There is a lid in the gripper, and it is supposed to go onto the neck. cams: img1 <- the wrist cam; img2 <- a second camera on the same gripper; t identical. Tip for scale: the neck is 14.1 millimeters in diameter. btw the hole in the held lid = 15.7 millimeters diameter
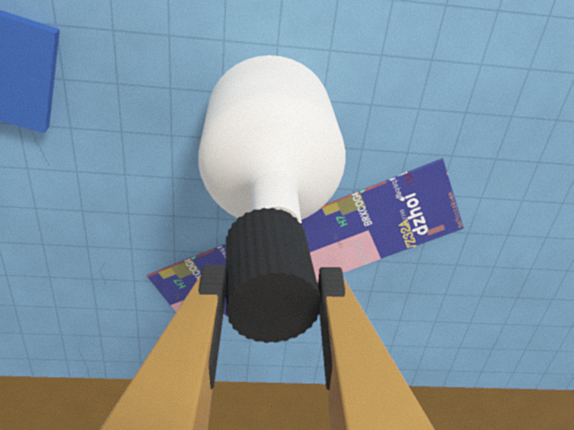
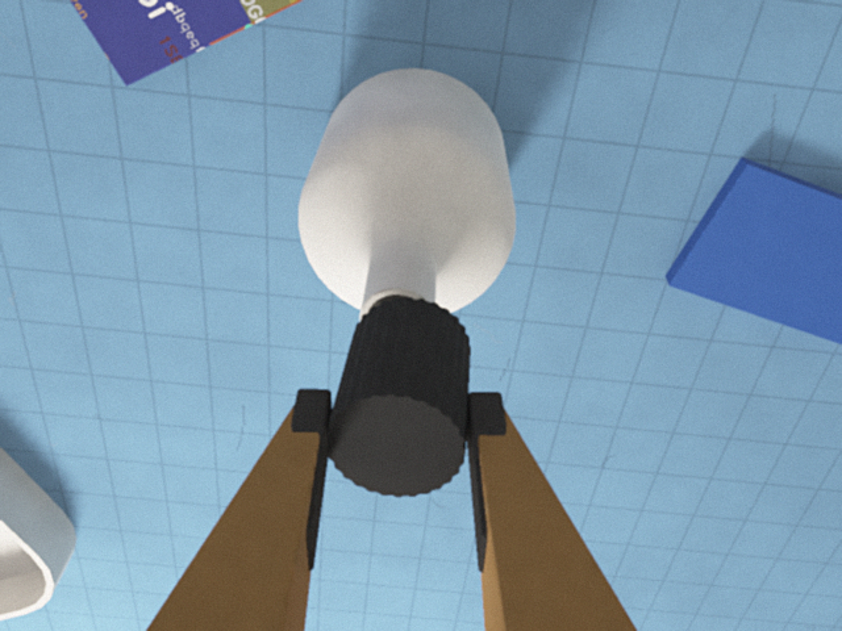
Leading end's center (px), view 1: (266, 241)
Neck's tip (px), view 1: (276, 226)
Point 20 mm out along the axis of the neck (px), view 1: (278, 273)
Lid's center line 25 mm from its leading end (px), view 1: (274, 307)
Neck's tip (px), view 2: (397, 320)
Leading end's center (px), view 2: (411, 346)
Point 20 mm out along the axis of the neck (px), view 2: (390, 389)
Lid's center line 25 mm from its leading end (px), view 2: (395, 446)
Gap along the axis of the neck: 7.3 mm
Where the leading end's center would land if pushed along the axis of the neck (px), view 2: (413, 323)
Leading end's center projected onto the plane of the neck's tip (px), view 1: (265, 225)
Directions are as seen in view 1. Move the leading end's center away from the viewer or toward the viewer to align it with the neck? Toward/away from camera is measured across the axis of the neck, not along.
Away
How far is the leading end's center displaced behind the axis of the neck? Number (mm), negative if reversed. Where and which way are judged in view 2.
+0.3
